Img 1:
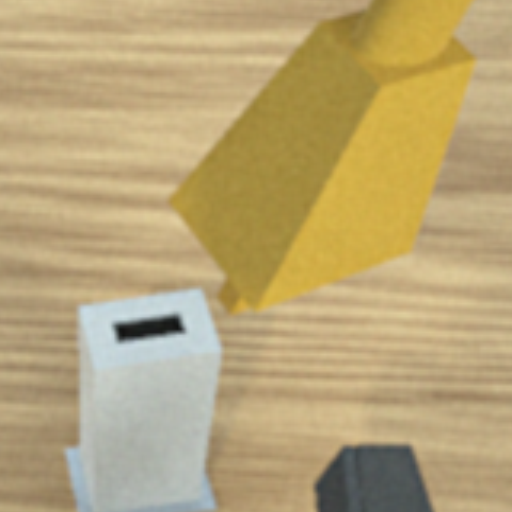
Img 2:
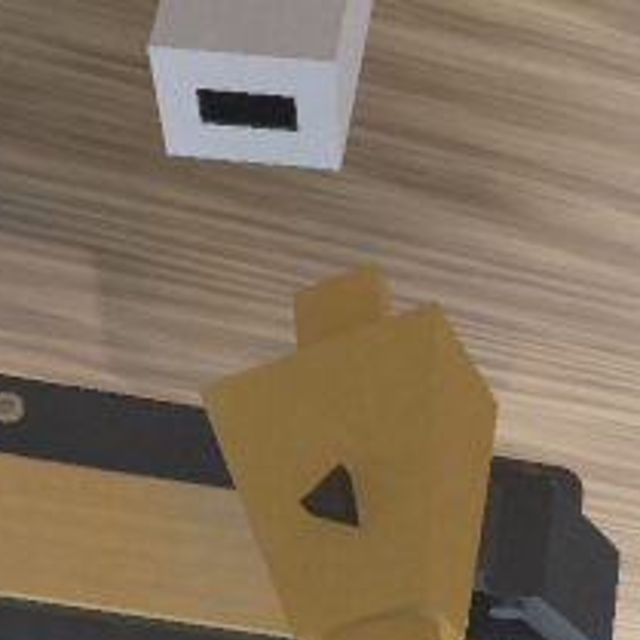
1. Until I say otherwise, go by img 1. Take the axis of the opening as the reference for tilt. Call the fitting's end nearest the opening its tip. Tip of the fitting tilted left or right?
Left

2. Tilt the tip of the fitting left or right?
Right

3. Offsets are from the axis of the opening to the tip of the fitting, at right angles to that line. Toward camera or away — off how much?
4.7 mm toward the camera.

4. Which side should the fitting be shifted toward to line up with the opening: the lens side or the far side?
the far side

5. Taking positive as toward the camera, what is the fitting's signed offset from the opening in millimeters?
+4.7 mm

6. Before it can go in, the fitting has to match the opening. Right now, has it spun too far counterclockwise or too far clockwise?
counterclockwise

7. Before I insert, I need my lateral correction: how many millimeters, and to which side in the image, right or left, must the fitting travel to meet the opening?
12.6 mm, left

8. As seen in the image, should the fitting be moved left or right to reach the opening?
Left
